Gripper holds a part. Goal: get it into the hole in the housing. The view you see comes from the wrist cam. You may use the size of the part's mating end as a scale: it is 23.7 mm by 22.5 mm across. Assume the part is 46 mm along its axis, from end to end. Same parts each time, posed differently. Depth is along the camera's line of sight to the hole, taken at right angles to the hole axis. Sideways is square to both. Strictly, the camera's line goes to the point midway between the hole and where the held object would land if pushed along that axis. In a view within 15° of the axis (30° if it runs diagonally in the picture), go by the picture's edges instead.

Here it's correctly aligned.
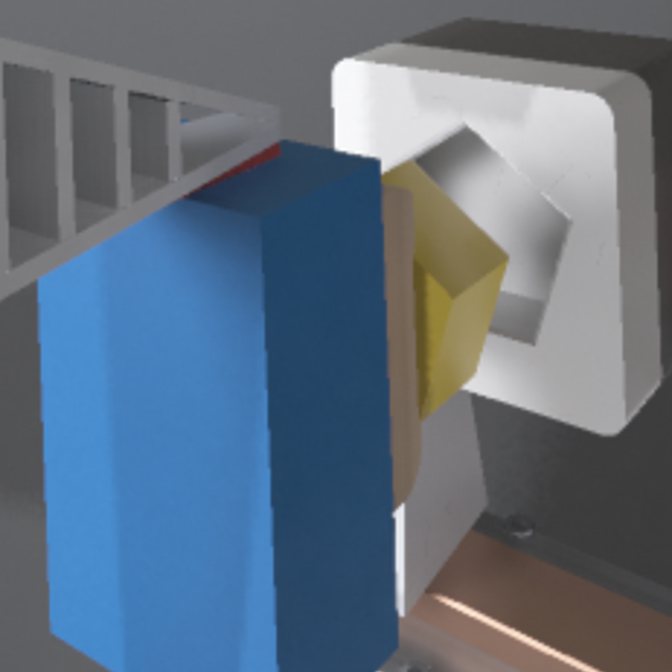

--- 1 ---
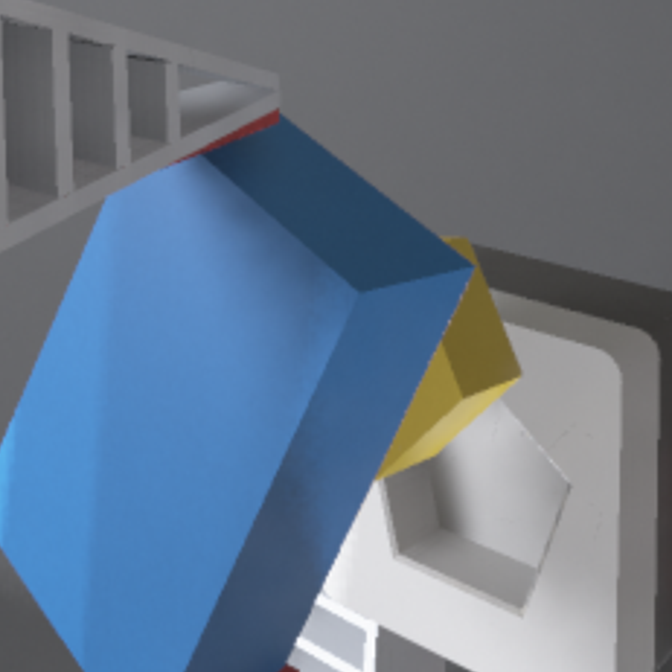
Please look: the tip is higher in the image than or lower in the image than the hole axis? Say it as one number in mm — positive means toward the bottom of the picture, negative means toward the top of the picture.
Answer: -15
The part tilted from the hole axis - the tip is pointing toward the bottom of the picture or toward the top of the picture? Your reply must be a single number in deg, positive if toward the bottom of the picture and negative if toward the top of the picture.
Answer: 2
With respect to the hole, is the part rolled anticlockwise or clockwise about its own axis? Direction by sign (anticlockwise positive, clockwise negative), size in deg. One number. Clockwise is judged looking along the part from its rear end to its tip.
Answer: -23

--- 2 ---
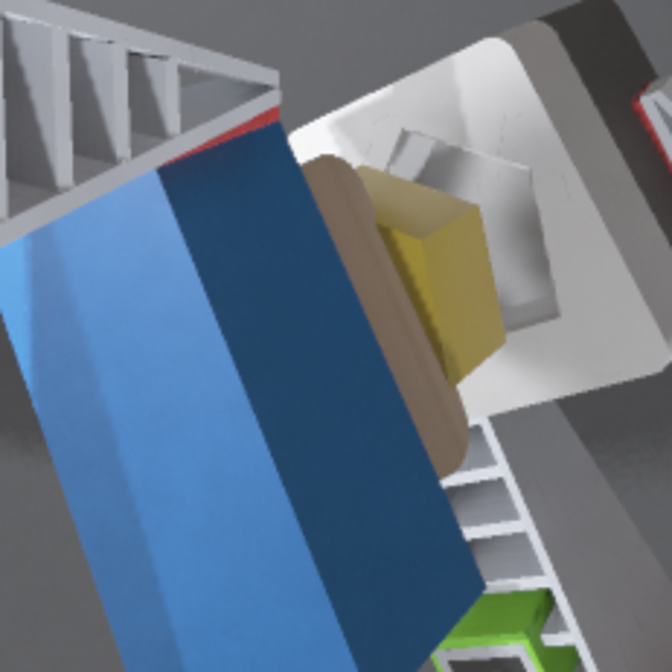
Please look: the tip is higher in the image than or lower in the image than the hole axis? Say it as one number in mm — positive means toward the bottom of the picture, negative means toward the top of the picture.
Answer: 0
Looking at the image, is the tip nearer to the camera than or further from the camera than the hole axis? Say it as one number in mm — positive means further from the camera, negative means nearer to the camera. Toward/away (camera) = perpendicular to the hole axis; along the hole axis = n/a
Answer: 0
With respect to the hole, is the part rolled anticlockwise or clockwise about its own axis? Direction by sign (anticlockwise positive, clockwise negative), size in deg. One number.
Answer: 0

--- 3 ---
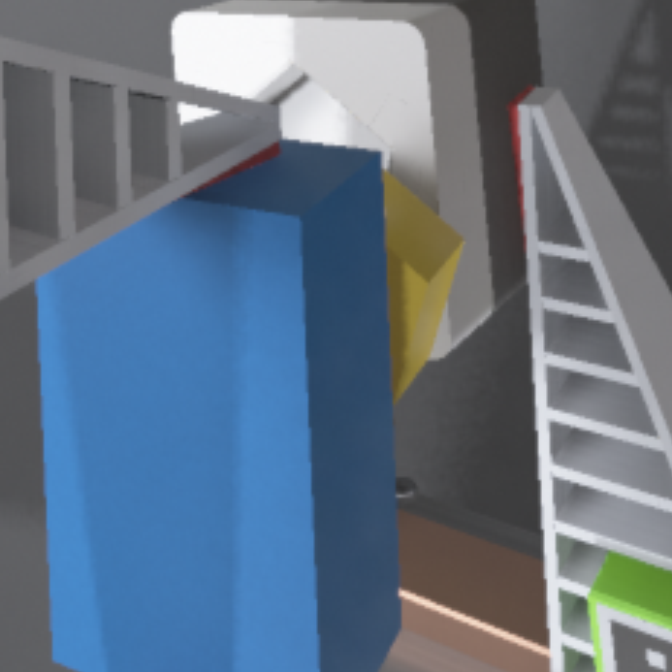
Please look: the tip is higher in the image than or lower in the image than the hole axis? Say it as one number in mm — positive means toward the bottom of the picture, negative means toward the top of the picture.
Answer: 12
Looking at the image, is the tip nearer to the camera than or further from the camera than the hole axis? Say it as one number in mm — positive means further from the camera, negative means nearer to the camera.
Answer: -5
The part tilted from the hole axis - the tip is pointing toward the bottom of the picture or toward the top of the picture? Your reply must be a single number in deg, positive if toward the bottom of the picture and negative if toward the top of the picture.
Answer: -5
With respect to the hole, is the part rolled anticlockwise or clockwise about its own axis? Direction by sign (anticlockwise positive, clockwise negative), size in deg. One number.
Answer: -3

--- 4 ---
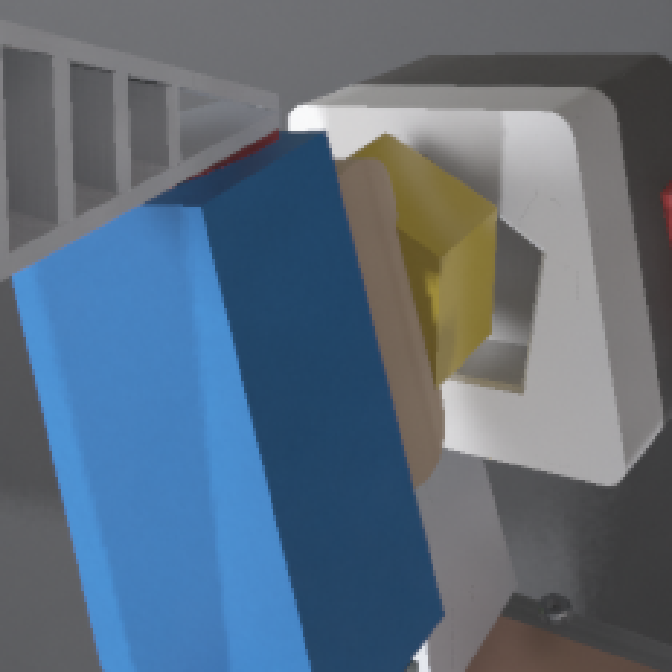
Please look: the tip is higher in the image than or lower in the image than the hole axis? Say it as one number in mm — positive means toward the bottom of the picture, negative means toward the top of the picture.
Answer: -5
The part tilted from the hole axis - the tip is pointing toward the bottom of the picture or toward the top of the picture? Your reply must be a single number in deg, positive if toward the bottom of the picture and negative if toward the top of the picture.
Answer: -4
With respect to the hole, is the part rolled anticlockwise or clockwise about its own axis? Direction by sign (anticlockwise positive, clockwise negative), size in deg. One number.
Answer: 3

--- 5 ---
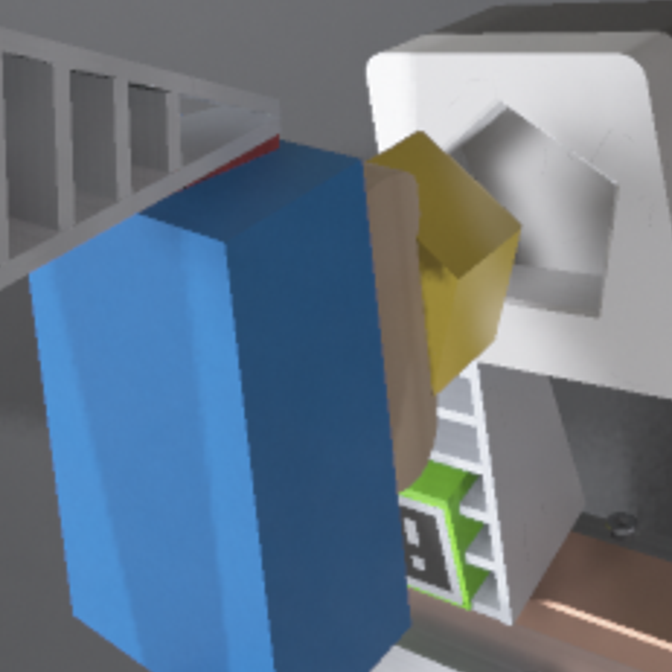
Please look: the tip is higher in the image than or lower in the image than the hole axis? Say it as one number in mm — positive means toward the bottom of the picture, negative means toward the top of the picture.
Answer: -3
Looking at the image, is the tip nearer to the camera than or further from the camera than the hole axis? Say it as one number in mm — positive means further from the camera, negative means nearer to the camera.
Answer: 0
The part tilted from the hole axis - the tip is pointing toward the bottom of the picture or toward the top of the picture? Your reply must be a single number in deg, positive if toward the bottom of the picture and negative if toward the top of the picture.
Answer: -2
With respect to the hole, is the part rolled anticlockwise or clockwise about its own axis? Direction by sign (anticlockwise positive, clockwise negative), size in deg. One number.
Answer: -7

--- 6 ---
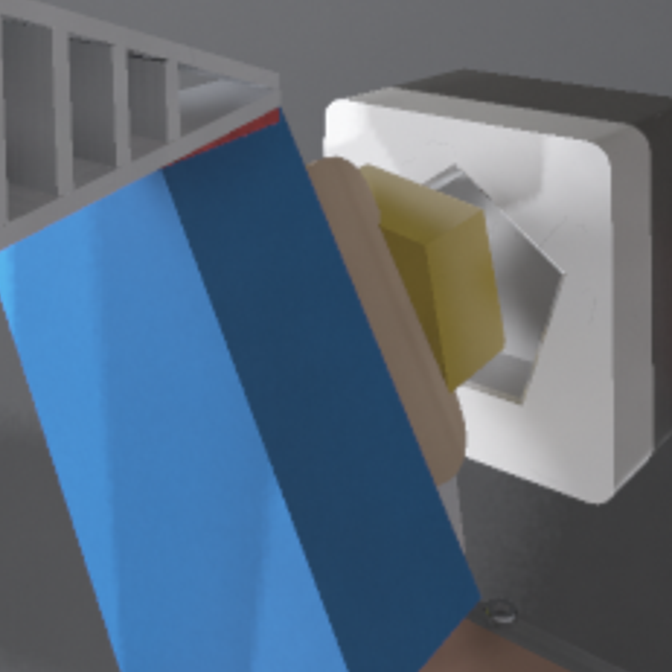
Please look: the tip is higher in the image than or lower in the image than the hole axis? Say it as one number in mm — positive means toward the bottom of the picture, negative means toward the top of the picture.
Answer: -4
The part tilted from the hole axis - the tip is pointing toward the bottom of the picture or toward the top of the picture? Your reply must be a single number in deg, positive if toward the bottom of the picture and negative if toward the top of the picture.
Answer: -4
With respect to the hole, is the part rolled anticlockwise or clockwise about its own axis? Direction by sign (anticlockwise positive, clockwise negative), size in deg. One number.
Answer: 26

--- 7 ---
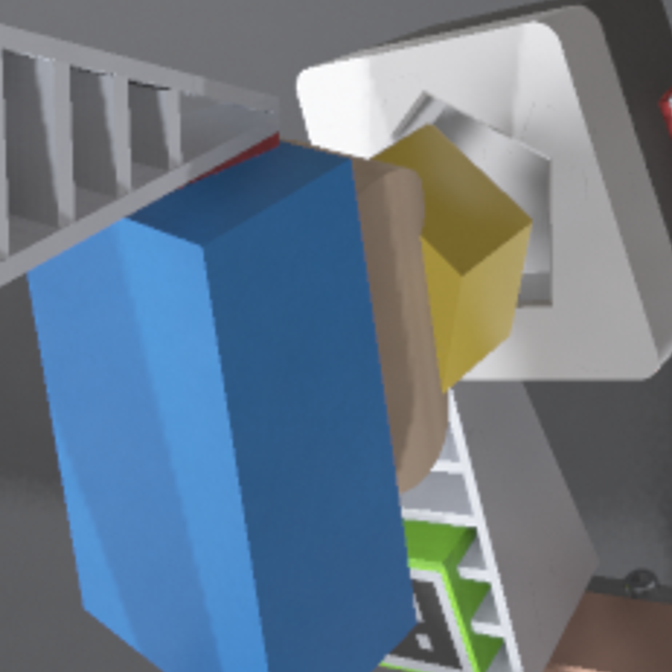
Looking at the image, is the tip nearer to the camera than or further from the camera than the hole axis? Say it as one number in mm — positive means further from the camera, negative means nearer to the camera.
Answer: -3
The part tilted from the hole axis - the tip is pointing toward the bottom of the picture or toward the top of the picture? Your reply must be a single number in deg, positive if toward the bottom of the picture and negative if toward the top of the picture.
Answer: -2
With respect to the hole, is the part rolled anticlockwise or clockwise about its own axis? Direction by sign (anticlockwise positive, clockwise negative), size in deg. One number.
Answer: -15
